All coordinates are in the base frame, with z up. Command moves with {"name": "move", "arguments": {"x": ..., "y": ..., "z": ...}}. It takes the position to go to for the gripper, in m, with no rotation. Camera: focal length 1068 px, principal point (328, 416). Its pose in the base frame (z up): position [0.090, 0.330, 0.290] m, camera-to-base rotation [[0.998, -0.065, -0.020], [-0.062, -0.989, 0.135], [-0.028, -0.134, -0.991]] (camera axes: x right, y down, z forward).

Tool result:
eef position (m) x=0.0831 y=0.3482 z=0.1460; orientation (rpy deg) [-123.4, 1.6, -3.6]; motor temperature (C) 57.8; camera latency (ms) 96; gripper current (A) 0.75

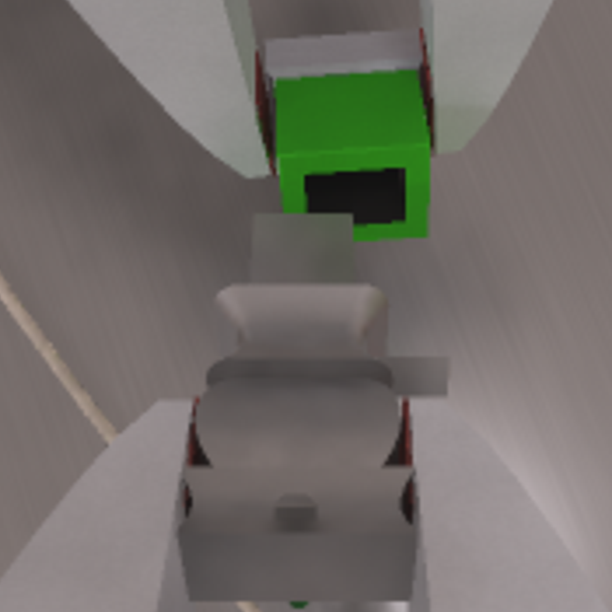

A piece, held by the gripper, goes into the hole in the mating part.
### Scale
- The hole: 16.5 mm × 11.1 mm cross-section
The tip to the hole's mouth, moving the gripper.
{"name": "move", "arguments": {"x": 0.0918, "y": 0.3557, "z": 0.1409}}
